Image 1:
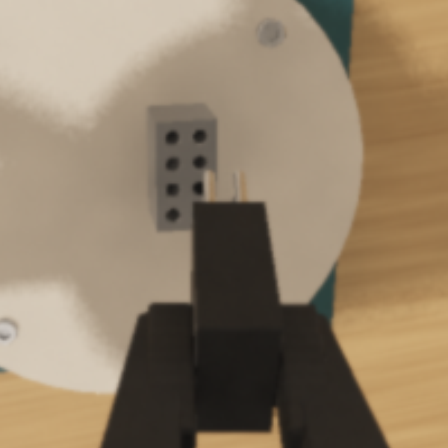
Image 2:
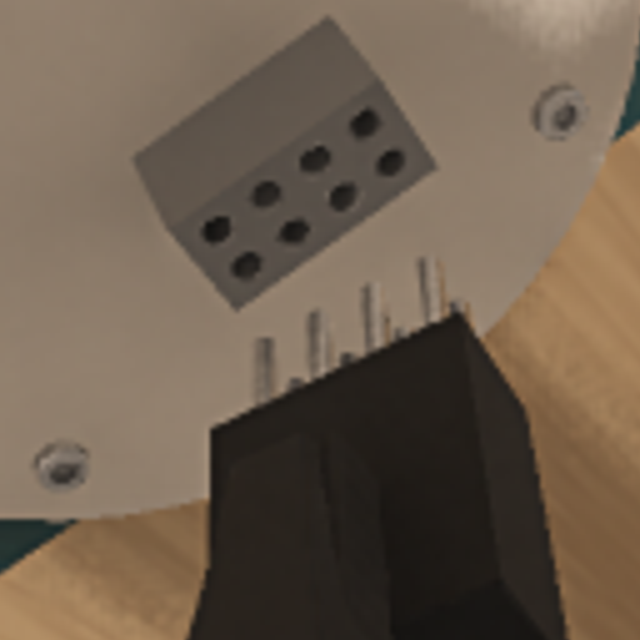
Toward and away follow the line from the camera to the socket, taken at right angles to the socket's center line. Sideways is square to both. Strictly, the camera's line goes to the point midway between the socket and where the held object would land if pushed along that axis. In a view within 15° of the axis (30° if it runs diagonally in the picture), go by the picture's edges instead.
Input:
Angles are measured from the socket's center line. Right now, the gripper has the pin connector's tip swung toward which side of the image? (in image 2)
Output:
Right
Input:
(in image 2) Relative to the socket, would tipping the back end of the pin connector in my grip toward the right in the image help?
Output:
Yes
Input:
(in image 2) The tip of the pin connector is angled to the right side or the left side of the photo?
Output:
It is angled to the right side.
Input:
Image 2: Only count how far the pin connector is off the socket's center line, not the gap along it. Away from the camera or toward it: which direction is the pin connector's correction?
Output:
Toward the camera.
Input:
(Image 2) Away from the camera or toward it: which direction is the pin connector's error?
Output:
Away from the camera.
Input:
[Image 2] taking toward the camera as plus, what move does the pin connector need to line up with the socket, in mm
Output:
+4.1 mm
